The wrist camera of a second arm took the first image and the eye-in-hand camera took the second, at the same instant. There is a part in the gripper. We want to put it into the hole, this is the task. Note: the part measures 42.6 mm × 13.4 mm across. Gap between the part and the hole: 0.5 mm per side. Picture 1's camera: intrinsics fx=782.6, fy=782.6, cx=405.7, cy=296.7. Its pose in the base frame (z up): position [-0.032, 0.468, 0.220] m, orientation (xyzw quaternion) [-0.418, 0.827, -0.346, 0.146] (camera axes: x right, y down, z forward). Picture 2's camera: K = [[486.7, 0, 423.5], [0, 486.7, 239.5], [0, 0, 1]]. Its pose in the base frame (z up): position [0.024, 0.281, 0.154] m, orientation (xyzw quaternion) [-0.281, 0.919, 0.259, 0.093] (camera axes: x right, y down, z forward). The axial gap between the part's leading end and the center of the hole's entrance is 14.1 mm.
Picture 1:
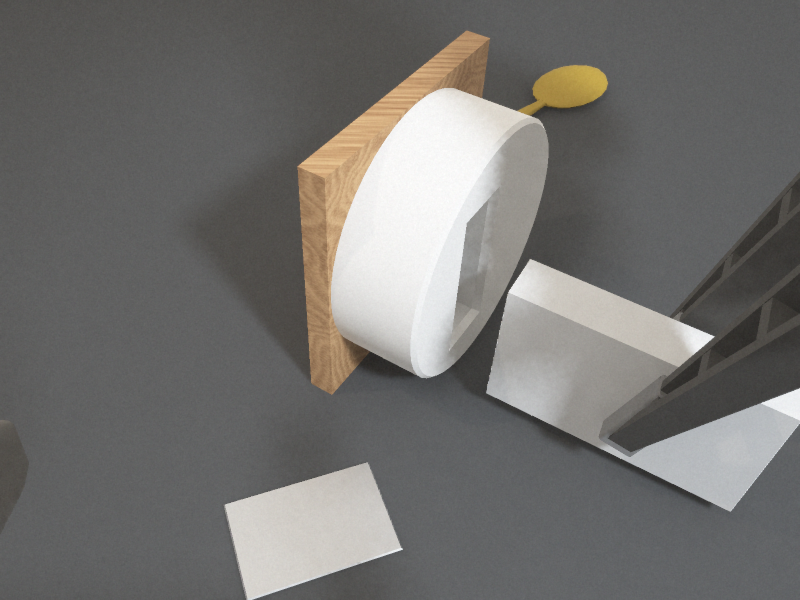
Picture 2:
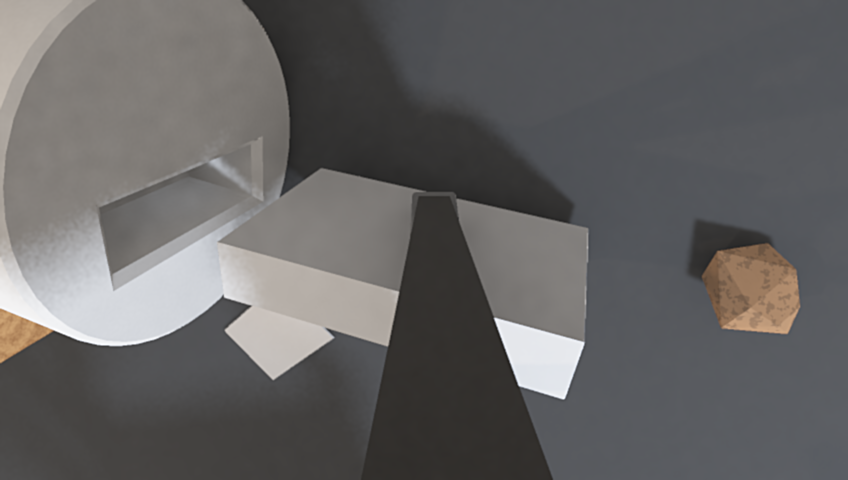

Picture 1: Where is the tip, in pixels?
(506, 329)
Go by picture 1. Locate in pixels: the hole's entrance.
(473, 272)
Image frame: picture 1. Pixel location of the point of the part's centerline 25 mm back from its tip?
(594, 369)
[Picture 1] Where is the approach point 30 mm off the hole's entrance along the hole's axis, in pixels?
(576, 318)
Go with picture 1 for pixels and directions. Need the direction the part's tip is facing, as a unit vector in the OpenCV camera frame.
[-0.87, -0.40, 0.30]
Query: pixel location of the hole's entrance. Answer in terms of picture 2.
(198, 202)
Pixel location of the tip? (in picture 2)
(278, 224)
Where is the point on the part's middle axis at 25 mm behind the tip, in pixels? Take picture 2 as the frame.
(376, 249)
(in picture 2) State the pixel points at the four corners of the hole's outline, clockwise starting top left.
(107, 210), (257, 146), (258, 197), (120, 277)
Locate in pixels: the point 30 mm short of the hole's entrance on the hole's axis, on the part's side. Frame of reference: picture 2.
(319, 240)
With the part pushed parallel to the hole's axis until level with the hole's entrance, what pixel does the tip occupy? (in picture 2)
(227, 208)
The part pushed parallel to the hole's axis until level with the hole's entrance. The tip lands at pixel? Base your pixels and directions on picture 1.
(460, 308)
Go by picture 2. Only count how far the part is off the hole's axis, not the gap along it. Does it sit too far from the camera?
Yes.
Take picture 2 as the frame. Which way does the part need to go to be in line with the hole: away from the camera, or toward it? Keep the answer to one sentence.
It needs to go toward the camera.
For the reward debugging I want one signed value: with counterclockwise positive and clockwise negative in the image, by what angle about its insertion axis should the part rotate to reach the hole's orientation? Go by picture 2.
-2°
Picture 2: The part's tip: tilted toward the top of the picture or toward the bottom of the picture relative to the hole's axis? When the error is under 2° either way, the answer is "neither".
down
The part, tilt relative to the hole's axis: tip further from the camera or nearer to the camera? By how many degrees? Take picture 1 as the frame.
3° nearer
